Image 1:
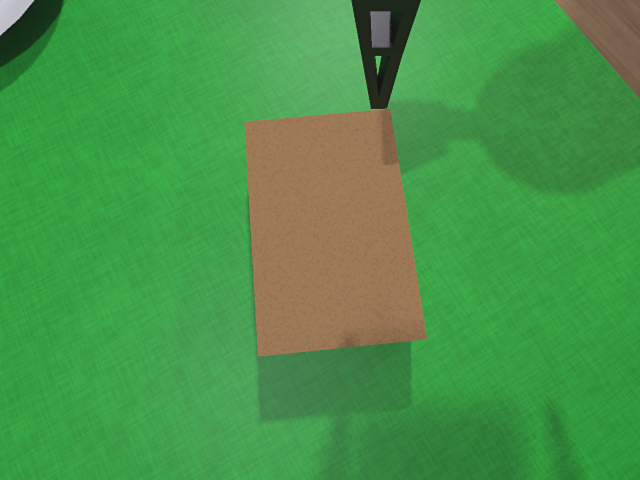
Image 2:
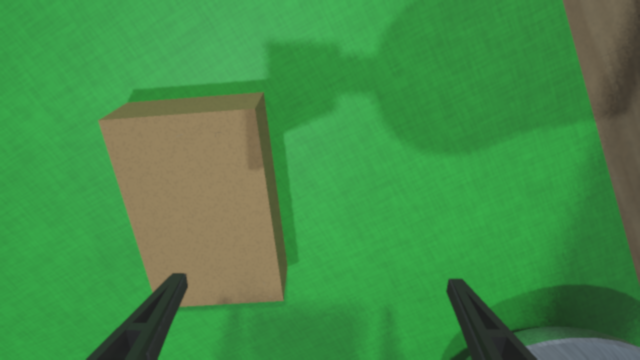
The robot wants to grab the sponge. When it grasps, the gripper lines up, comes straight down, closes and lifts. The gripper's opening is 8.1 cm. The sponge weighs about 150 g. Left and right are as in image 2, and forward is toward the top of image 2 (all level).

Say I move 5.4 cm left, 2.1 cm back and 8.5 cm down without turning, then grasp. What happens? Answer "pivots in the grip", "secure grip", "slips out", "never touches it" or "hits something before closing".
secure grip

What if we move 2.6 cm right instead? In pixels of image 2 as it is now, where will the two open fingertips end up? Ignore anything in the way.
[271, 280] and [531, 285]

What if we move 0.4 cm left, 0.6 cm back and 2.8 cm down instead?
[201, 244] and [415, 248]
